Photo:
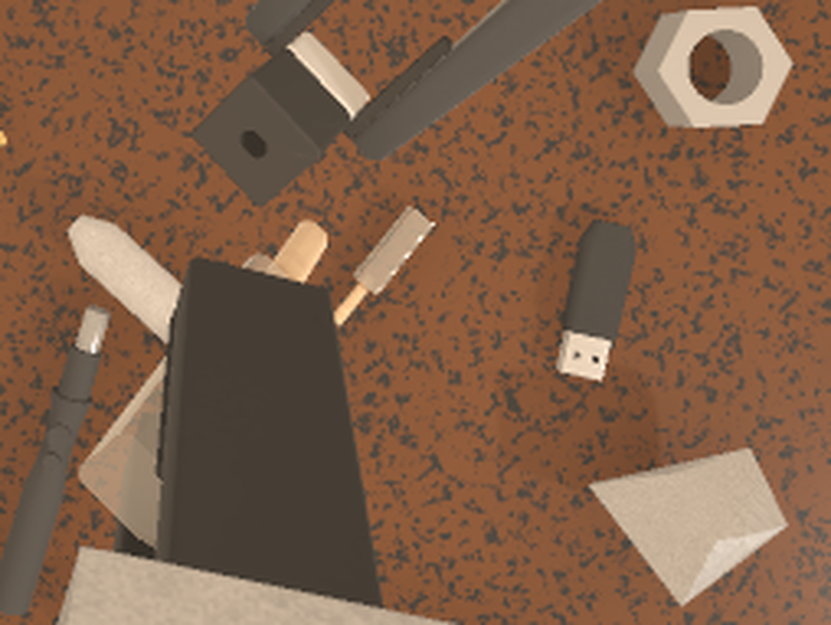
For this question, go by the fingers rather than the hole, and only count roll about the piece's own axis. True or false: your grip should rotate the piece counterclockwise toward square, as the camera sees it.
True
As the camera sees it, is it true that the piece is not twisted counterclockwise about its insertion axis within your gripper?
Yes
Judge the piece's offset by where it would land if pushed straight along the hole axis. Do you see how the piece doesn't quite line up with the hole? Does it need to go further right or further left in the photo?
It needs to go further left.
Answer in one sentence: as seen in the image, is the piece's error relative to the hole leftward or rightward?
Its error is rightward.
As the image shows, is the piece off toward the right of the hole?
Yes
